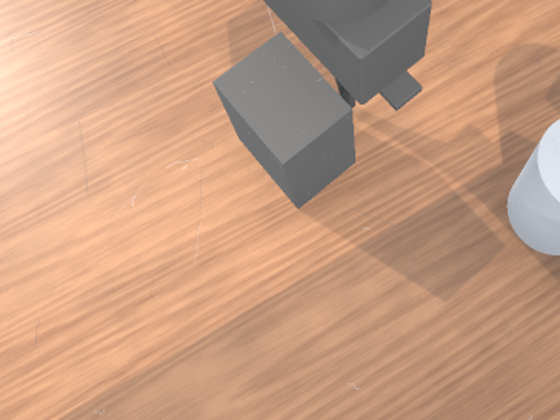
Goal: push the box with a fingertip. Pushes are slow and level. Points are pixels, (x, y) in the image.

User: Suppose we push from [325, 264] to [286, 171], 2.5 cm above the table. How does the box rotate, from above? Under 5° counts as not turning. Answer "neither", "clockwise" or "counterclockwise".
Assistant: clockwise
